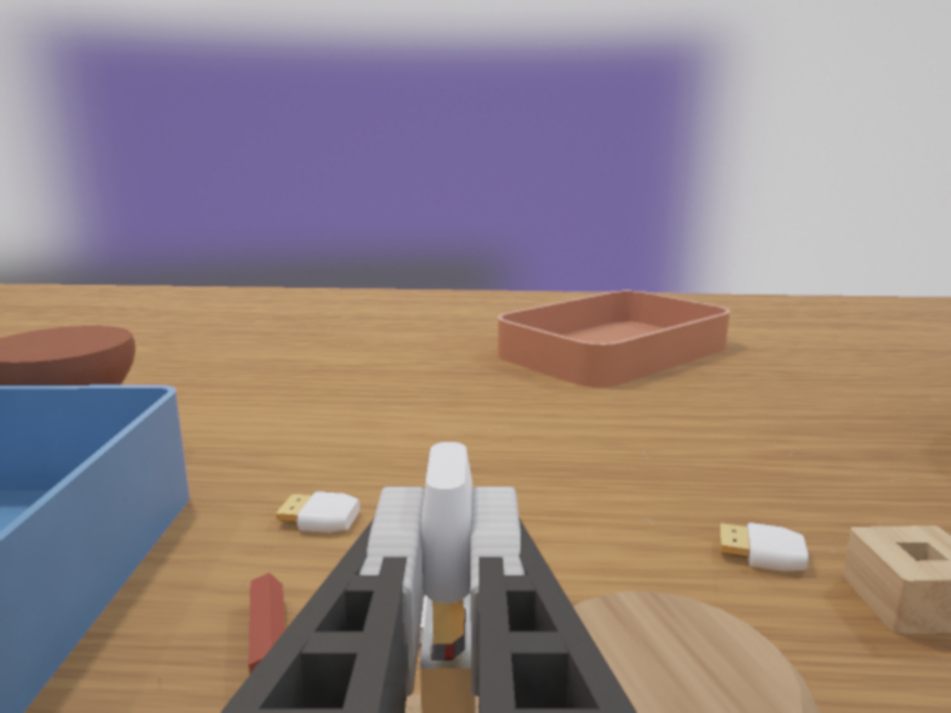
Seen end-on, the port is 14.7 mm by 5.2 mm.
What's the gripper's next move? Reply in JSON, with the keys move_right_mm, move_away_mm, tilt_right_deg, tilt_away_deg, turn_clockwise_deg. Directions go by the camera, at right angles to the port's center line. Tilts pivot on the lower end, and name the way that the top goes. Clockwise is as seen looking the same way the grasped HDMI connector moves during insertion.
{"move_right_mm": 0.0, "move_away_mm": 0.1, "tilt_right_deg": 0, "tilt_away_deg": 0, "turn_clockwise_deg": 0}
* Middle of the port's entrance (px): [449, 628]
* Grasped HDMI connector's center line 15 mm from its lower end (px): [448, 530]
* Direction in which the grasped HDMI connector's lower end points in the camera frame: [0.01, 0.96, 0.28]
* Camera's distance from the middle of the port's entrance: 12.0 cm
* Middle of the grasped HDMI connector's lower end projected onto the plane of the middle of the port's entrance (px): [450, 628]
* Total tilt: 1°
